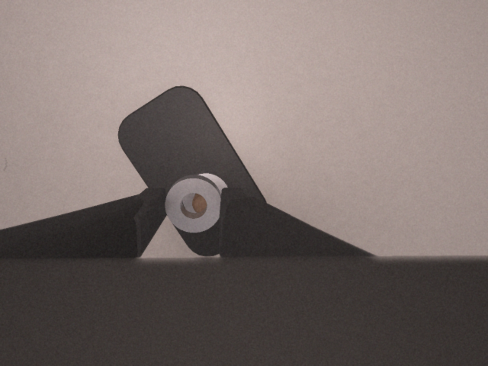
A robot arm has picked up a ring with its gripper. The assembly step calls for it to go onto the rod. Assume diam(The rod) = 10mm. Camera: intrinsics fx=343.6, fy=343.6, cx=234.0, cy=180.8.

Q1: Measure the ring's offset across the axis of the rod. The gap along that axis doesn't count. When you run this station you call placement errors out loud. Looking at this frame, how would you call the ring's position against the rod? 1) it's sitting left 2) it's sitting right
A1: 1

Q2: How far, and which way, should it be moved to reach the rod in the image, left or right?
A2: 3.4 mm right

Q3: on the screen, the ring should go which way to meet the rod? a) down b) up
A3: a

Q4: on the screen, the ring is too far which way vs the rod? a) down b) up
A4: b
